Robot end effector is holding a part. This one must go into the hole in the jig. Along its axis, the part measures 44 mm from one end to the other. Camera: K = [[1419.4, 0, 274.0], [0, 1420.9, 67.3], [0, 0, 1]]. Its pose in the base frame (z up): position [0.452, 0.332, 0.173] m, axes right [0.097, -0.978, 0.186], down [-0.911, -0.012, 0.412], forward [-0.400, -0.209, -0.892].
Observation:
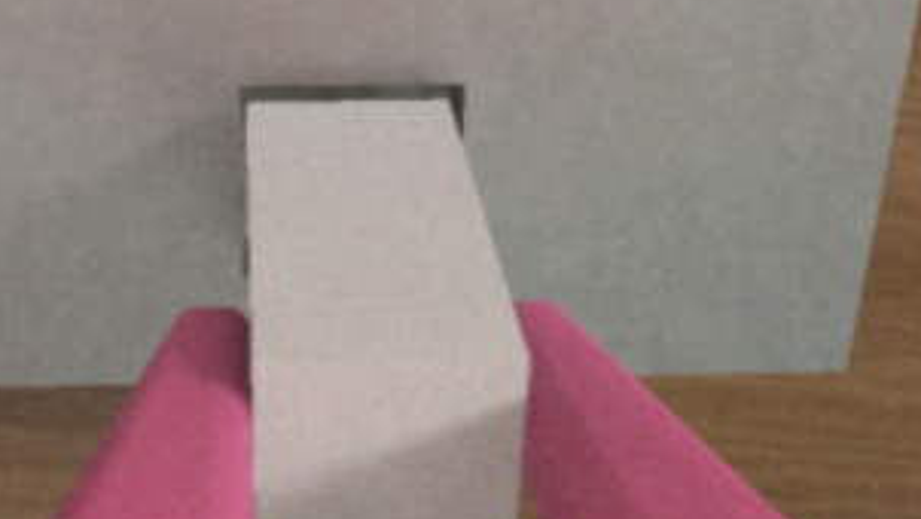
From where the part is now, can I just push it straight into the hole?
Yes. It's lined up and straight, so push it straight in.

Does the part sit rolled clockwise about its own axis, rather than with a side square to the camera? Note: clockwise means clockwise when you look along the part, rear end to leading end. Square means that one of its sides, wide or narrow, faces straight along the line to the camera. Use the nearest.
yes

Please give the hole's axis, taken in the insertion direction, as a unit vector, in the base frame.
[0.02, -0.16, -0.99]

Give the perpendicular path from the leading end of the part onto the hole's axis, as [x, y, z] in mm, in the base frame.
[-0.8, -0.8, 0.1]

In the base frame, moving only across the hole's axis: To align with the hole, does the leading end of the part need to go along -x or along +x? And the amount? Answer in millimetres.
0.8 mm -x

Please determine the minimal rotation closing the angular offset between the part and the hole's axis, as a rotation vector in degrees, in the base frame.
[0, 0, 0]

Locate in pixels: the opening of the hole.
(350, 183)

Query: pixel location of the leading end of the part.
(345, 189)

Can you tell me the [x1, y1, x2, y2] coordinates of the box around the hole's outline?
[239, 83, 465, 278]

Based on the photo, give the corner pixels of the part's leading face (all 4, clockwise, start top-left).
(246, 103), (447, 99), (439, 270), (248, 274)

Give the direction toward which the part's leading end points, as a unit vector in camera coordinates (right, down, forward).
[-0.03, -0.42, 0.91]

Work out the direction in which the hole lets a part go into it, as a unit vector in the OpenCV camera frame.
[-0.02, -0.42, 0.91]

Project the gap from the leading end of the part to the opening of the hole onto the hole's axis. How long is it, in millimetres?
2.7 mm

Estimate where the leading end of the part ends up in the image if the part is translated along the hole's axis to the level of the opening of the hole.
(344, 176)

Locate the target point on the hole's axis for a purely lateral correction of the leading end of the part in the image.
(352, 196)
